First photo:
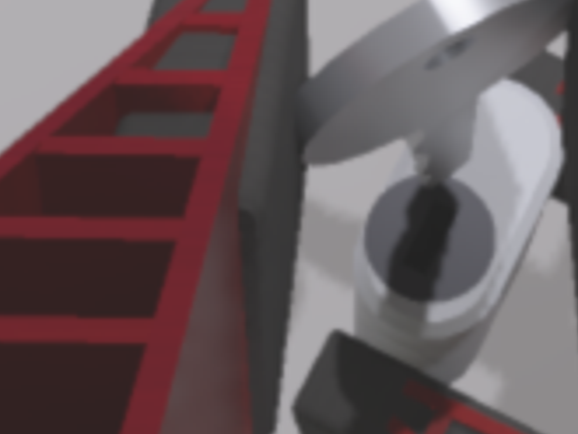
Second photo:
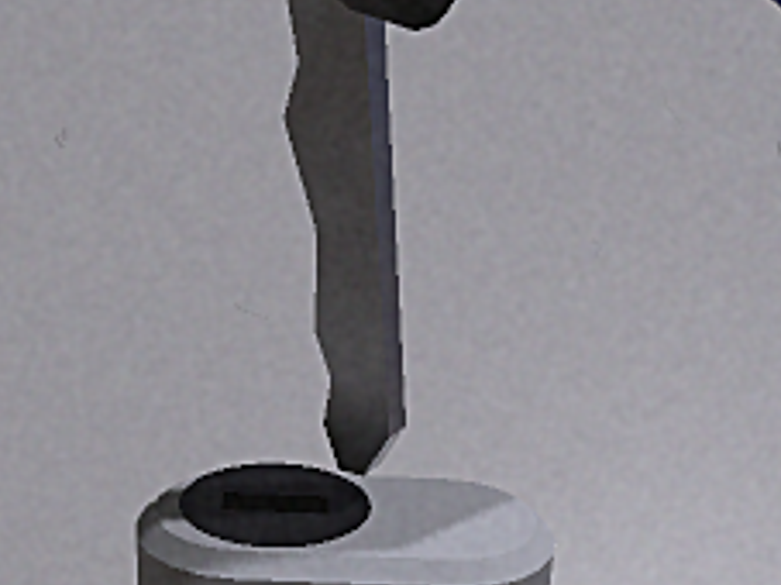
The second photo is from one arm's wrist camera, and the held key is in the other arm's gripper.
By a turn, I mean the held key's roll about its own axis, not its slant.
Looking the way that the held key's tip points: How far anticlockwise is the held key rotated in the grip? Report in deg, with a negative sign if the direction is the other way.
31

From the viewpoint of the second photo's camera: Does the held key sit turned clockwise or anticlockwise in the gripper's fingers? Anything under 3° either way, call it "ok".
anticlockwise

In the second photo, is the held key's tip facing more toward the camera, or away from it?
away

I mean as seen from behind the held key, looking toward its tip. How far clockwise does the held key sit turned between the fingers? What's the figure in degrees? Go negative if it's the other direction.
-31
